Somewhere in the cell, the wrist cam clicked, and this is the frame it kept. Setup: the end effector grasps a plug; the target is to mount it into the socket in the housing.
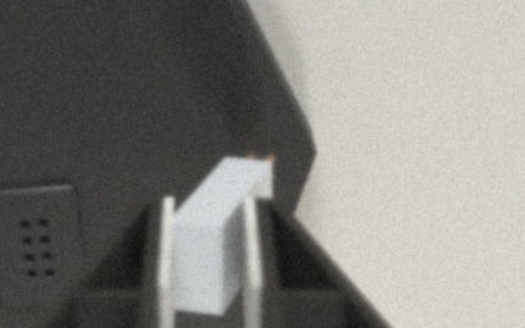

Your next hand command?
Tilt the plug's back end 16° right, pivoting on its leading end. Twist it 5° counterclockwise, as seen from its back end. Move the plug 30 mm left and 15 mm farther from the camera. Then slide it straight in.
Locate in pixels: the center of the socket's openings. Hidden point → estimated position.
[37, 249]
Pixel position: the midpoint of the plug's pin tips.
[260, 184]
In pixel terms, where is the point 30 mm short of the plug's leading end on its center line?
[197, 266]
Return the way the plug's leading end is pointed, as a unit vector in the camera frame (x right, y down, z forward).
[0.28, -0.36, 0.89]
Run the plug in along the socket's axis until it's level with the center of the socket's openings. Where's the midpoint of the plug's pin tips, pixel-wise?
[258, 170]
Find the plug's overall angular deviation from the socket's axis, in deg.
16°
